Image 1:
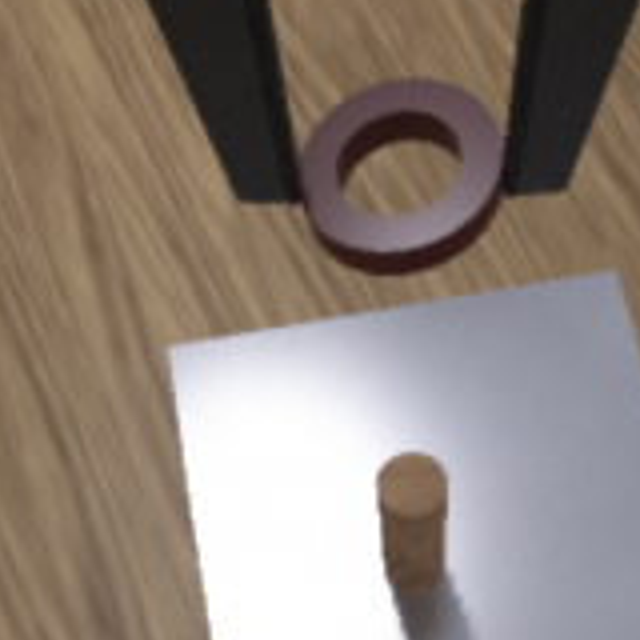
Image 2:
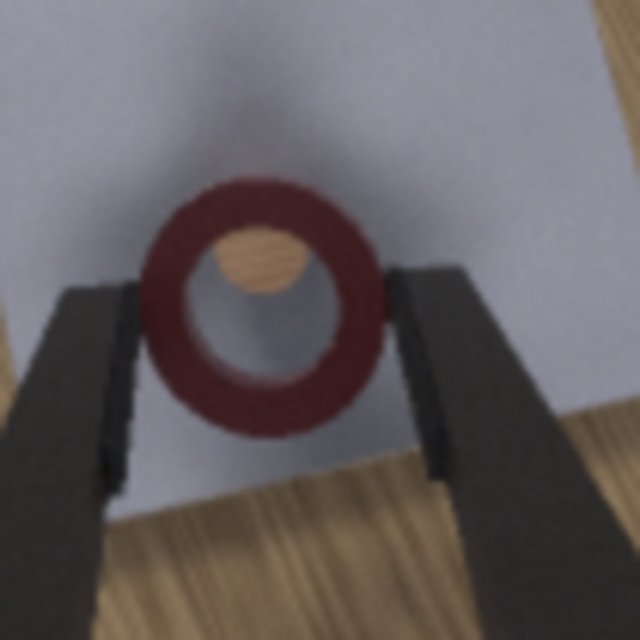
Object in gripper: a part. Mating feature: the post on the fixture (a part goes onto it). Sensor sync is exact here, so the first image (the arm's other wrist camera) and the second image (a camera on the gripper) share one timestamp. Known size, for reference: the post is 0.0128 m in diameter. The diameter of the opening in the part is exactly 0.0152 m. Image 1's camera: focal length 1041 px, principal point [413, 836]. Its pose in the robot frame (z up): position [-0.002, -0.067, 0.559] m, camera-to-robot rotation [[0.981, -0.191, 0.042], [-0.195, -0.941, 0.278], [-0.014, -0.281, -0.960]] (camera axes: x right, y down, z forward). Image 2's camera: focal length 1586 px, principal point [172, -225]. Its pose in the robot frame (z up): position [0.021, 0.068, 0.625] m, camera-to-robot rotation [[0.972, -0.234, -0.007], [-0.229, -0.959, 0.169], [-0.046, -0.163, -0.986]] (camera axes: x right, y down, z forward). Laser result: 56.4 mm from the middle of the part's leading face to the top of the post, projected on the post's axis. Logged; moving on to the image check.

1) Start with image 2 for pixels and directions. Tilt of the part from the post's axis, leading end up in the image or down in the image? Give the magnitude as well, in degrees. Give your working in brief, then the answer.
Leading end at [265, 298]
10 mm back along its center line: [253, 321]
If it were straight, that would be at [267, 315]
The difference has a component of 5.9 px down in the image
At about 11.02 px/mm, that's 5.9 / 11.02 = 0.5 mm
Its back end leans asin(0.5 / 10) = 3° that way, so its leading end points up in the image
=> Up, 3 degrees
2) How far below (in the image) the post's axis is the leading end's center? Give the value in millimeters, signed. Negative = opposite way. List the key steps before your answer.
Leading end at [265, 298], post at [261, 244]
Gap along the axis ≈ 56.4 mm
Pushed straight on, it lands at [260, 231]
Its miss has a component of 12.9 px up in the image
Scale that way ≈ 7.62 px/mm
Offset = 12.9 / 7.62 = 1.7 mm
=> -1.7
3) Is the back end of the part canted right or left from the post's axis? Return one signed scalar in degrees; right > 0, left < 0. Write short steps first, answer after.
Leading end at [265, 298]
10 mm back along its center line: [253, 321]
If it were straight, that would be at [267, 315]
The difference has a component of 13.7 px left
At about 10.59 px/mm, that's 13.7 / 10.59 = 1.3 mm
Its back end leans asin(1.3 / 10) = 7° that way, so its leading end points right
=> -7
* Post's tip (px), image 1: [411, 483]
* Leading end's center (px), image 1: [403, 191]
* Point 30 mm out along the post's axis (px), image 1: [408, 358]
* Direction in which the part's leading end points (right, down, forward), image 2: [0.17, 0.11, 0.98]
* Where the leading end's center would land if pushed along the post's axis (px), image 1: [410, 474]
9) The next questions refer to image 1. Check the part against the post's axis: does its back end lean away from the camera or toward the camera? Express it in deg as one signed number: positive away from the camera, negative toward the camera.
-3
